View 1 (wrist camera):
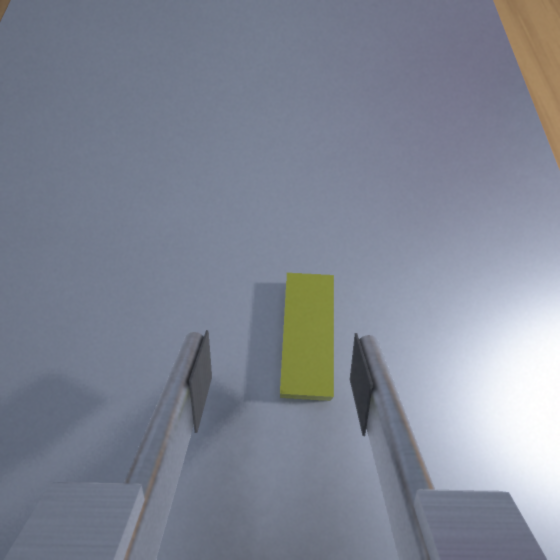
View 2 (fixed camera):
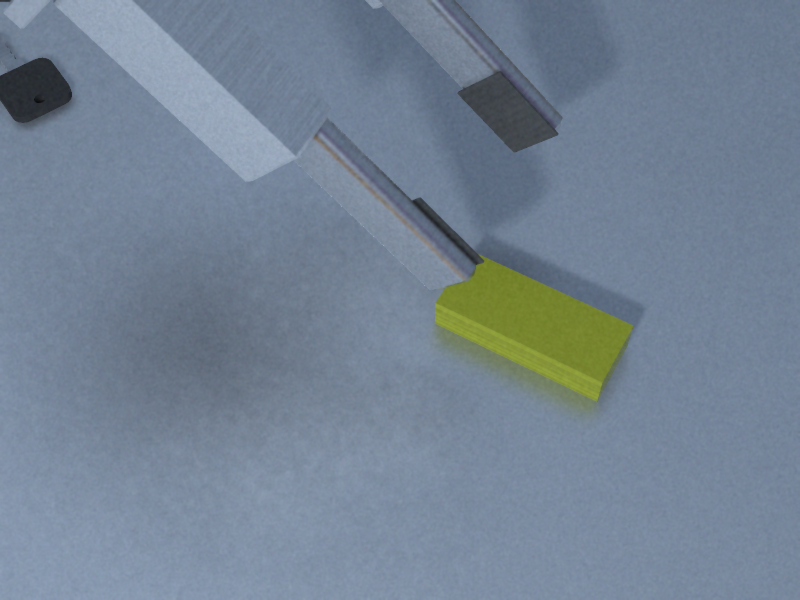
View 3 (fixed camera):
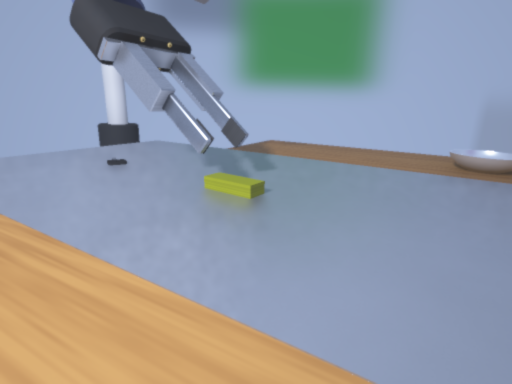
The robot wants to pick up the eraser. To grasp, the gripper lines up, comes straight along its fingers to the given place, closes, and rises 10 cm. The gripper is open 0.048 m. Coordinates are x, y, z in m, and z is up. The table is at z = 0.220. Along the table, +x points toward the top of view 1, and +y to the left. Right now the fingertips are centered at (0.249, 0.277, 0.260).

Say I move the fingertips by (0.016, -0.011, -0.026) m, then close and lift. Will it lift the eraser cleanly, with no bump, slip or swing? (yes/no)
yes

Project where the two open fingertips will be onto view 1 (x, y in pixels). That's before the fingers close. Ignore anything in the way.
(249, 332) and (364, 334)
